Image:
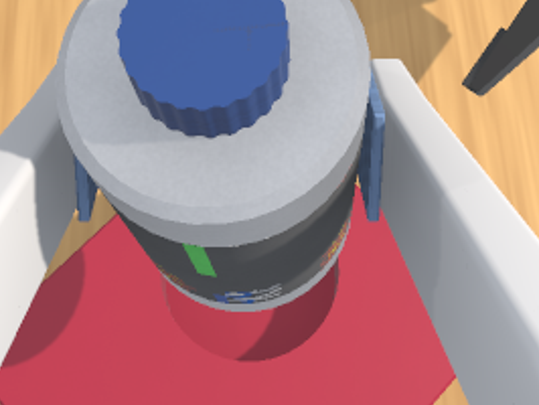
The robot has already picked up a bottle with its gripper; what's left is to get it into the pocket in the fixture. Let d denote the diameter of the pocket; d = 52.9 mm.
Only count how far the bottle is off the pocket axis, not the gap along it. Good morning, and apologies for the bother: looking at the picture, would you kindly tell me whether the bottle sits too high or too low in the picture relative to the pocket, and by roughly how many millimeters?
Too high, by 1 mm
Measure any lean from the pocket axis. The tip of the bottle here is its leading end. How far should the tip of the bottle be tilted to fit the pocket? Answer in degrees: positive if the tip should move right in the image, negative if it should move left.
-2°
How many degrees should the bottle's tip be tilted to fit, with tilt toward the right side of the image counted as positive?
-2°
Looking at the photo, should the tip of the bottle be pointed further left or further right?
It should be pointed further left.
